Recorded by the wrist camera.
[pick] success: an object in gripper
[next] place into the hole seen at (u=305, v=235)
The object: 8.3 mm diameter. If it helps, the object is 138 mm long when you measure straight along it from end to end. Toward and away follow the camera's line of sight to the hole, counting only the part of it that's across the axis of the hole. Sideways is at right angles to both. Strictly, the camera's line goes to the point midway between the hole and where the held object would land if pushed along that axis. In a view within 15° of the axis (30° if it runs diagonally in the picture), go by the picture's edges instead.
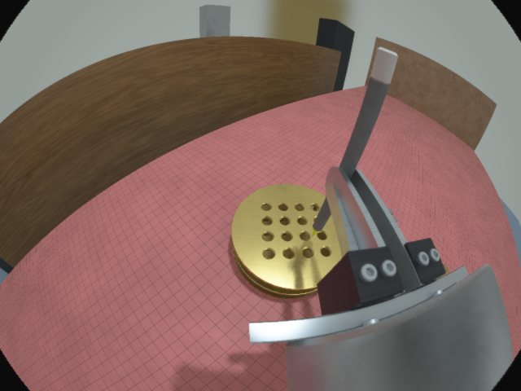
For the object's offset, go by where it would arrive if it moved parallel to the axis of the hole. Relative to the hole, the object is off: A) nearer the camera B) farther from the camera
A
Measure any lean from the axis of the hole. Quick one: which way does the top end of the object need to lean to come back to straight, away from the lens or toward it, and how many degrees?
Away from the lens, 5°
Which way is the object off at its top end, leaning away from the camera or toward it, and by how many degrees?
Toward the camera, 5°
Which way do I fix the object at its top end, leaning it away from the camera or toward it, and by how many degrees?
Away from the camera, 5°
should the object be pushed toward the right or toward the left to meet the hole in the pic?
toward the left
